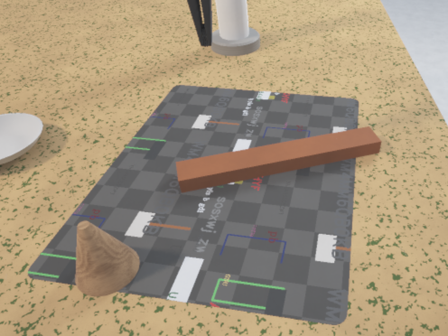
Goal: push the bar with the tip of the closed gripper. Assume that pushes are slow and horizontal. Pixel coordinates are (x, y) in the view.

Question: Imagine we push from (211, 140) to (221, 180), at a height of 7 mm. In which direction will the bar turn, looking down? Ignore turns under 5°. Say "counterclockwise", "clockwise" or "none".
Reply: counterclockwise
